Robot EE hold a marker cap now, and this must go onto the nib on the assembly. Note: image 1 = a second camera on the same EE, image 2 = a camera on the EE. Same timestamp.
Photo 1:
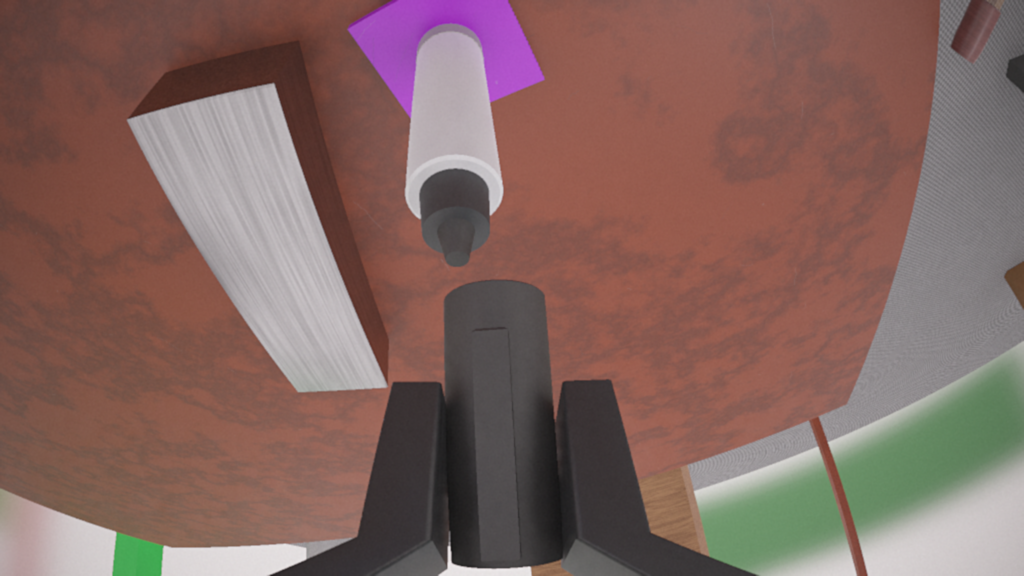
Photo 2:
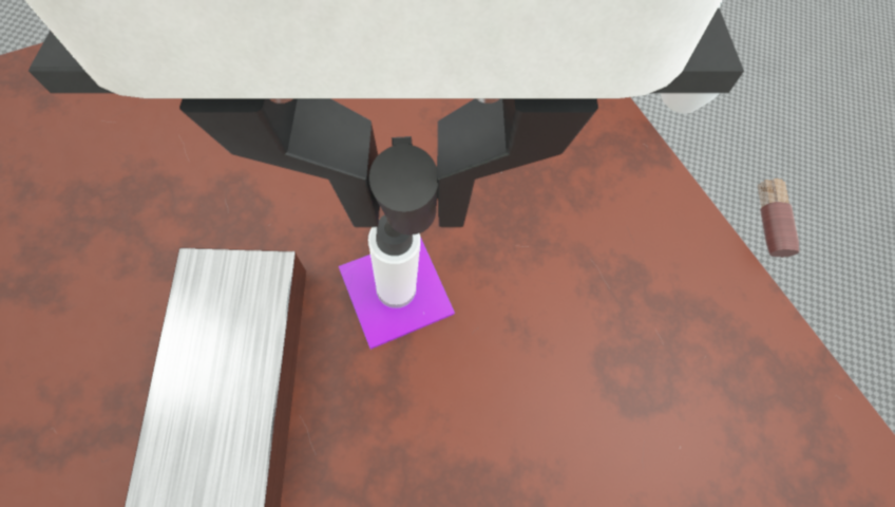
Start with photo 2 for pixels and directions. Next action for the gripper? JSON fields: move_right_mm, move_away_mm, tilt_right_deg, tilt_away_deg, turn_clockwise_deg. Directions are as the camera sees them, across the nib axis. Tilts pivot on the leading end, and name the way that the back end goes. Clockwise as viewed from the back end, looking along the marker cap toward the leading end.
{"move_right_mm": -5.4, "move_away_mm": 0.4, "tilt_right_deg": 3, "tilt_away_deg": 15, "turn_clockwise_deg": 0}
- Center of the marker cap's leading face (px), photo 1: (494, 299)
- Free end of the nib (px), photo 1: (457, 259)
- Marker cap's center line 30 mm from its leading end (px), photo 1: (504, 497)
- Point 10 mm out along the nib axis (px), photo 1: (460, 308)
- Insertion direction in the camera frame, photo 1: [-0.11, -0.79, 0.60]
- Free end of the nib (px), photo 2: (393, 220)
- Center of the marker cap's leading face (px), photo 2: (410, 210)
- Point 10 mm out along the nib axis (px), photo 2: (393, 206)
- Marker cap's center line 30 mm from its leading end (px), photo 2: (406, 187)
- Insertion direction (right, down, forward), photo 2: [-0.09, 0.35, 0.93]
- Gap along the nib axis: 9 mm
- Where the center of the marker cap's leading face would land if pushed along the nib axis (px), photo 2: (410, 221)
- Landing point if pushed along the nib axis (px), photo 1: (489, 257)
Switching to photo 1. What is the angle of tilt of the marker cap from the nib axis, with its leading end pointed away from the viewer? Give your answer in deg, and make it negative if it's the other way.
-15
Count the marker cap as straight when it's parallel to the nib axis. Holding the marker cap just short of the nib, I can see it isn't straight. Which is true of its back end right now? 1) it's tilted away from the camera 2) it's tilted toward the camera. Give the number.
1
